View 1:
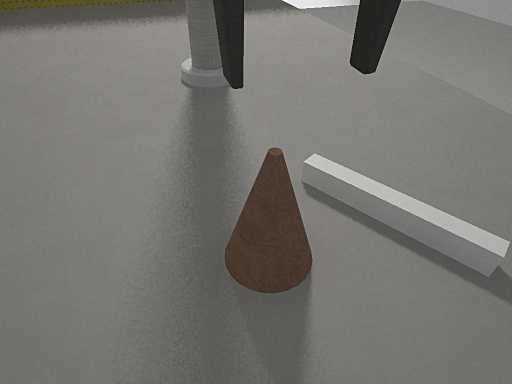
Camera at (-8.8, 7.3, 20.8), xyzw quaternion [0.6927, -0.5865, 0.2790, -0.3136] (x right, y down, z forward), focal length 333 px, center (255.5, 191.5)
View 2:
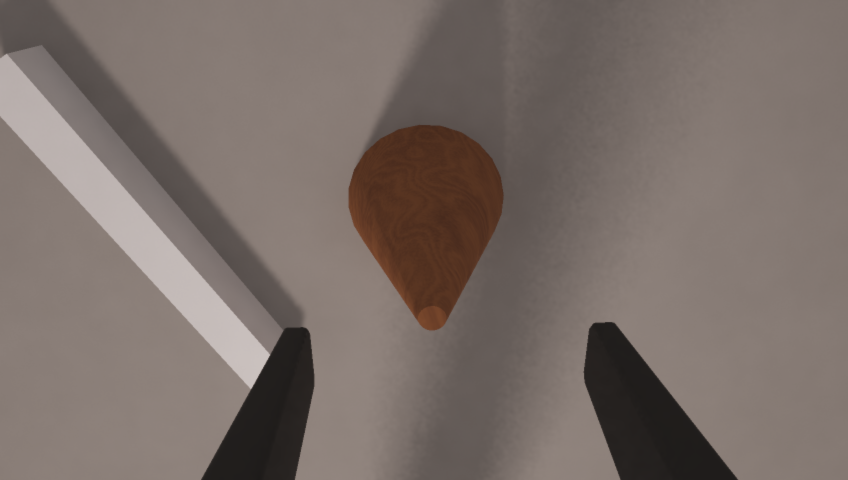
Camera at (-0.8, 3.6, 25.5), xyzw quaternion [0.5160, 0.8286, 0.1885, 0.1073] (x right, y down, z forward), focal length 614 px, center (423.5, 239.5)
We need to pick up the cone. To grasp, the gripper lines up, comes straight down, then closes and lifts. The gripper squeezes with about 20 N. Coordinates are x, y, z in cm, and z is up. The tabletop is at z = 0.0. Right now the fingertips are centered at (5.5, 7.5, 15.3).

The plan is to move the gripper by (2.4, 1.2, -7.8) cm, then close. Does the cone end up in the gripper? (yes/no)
yes

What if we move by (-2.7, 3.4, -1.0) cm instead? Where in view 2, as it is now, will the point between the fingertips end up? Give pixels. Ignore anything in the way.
(648, 288)

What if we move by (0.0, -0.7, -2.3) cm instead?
(415, 282)

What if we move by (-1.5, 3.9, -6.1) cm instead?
(578, 240)

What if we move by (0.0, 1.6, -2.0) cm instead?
(506, 328)
